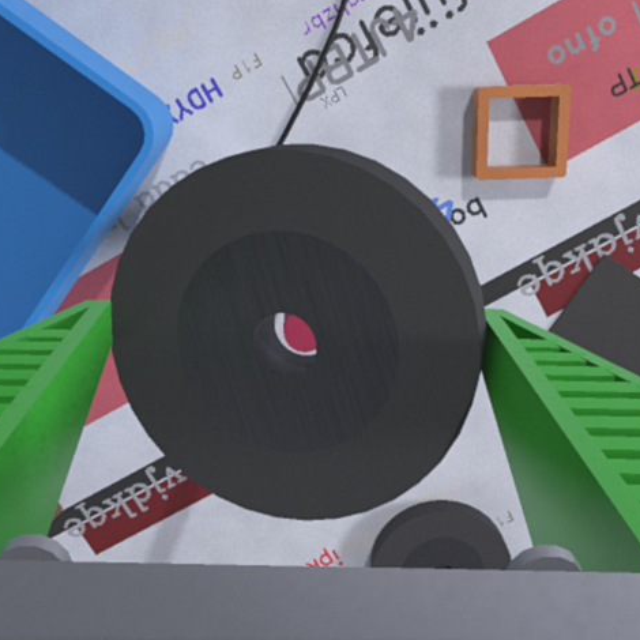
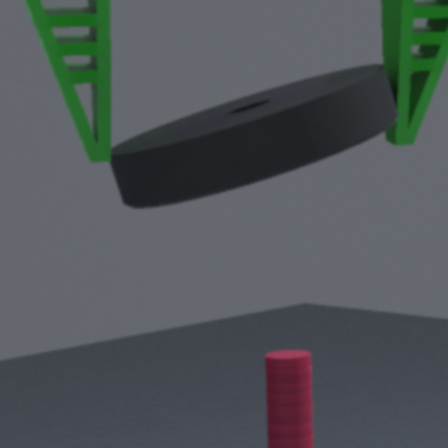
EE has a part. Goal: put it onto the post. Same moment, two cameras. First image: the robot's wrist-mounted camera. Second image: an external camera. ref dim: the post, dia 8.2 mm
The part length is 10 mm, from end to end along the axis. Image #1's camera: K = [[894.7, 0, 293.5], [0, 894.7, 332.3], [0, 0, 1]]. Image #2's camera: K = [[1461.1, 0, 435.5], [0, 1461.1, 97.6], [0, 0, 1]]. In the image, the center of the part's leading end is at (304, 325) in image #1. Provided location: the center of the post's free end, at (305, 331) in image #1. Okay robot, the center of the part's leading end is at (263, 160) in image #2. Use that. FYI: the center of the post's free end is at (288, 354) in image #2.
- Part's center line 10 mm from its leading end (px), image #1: (284, 344)
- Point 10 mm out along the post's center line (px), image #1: (306, 347)
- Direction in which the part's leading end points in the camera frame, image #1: [0.28, -0.27, 0.92]
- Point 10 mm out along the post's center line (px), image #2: (286, 299)
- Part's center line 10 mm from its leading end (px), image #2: (247, 109)
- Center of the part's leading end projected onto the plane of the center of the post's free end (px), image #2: (268, 344)
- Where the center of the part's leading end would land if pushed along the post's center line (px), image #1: (300, 275)

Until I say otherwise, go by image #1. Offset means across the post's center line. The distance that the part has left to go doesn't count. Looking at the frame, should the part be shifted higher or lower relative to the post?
Lower
